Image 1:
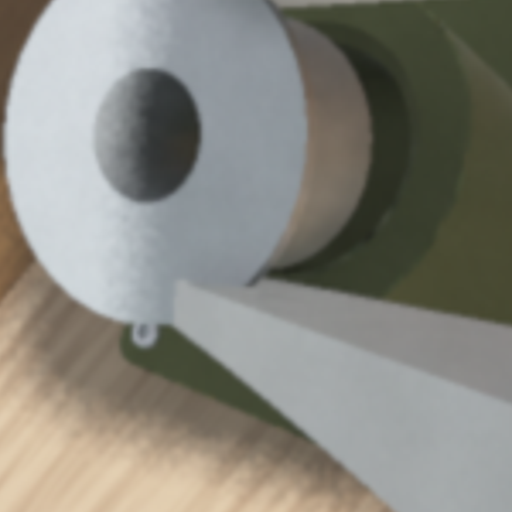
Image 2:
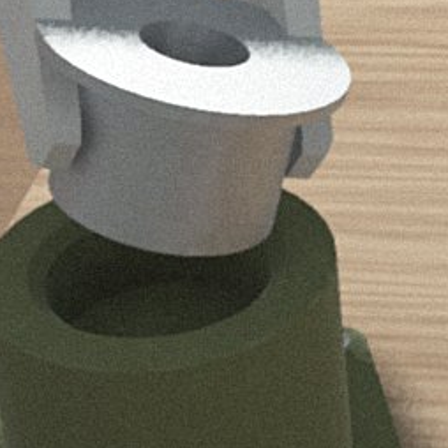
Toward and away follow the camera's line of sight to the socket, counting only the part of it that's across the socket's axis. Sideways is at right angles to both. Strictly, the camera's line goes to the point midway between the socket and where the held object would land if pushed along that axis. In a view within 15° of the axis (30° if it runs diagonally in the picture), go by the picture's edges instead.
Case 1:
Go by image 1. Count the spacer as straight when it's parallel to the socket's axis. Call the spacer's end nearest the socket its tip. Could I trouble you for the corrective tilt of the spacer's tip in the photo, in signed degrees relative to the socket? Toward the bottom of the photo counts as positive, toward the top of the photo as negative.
+16°
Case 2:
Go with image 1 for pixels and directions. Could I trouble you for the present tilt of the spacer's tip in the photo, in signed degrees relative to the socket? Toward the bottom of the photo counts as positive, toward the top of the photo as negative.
-16°
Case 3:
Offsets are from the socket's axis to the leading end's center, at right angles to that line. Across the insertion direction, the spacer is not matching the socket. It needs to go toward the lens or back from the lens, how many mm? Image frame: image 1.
Back from the lens, 1.9 mm.
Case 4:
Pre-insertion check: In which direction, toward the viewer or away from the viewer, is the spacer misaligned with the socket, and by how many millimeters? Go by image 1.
Toward the viewer, 1.9 mm
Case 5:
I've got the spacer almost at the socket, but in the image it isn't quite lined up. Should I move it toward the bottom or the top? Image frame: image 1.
top
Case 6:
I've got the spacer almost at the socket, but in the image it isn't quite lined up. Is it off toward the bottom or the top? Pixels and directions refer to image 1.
bottom
